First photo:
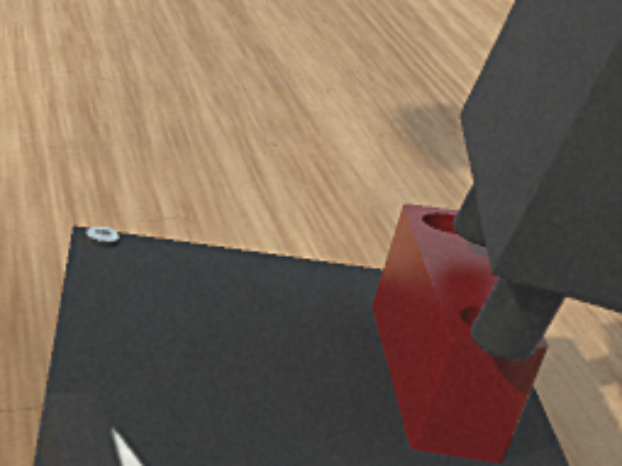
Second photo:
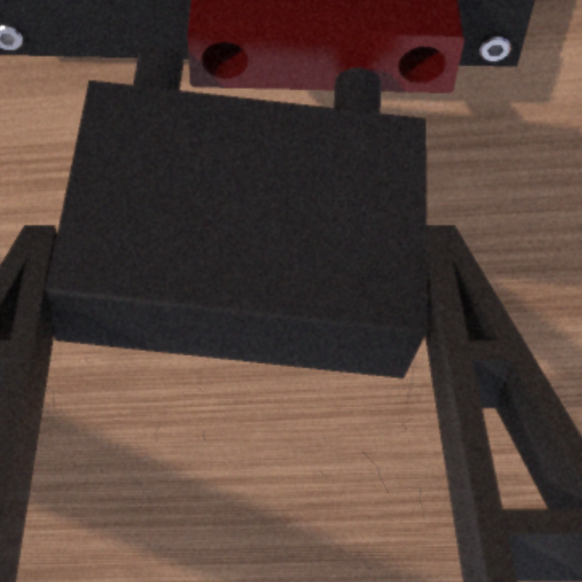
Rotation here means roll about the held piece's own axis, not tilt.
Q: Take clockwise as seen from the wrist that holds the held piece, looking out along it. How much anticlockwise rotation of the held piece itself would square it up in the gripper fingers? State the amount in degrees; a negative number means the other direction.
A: 4

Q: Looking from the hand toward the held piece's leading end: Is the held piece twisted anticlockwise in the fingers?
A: No

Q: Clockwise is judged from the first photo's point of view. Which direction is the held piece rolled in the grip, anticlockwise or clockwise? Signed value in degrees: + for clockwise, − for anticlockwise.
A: 4
